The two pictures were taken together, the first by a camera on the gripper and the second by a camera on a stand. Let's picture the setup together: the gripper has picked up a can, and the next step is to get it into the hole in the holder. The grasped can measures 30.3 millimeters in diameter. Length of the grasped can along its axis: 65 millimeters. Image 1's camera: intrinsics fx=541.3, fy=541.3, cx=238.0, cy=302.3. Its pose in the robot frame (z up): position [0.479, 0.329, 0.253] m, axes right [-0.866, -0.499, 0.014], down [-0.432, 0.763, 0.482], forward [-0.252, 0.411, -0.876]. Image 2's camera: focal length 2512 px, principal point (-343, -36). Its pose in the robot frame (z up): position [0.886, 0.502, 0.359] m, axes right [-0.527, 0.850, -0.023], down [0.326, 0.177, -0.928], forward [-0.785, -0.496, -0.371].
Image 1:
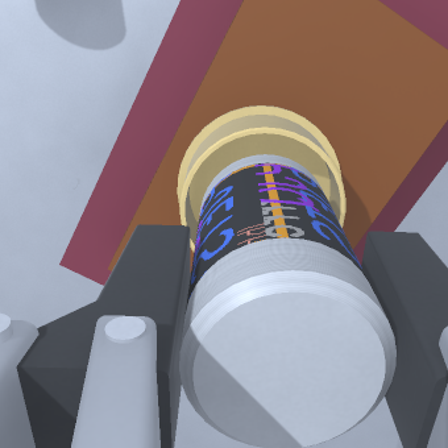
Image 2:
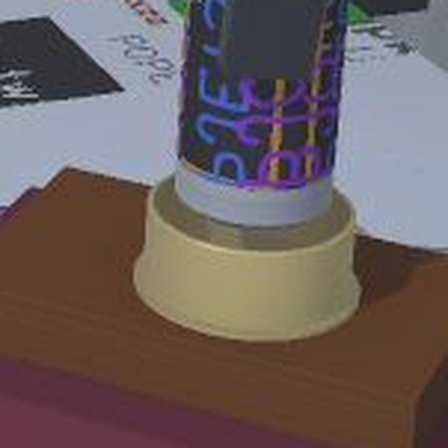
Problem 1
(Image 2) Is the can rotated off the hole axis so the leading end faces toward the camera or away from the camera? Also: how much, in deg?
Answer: 0°
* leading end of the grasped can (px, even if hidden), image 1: (263, 215)
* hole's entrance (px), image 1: (262, 213)
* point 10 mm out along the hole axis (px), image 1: (265, 228)
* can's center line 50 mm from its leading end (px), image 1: (280, 322)
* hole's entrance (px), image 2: (251, 205)
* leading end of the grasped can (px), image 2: (252, 199)
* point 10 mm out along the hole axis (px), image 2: (254, 160)
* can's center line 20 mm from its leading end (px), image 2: (258, 108)
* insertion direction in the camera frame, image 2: [0.02, 0.93, 0.37]
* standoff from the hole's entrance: 1.3 mm
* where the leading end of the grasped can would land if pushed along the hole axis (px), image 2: (251, 205)
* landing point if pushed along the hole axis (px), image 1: (262, 213)
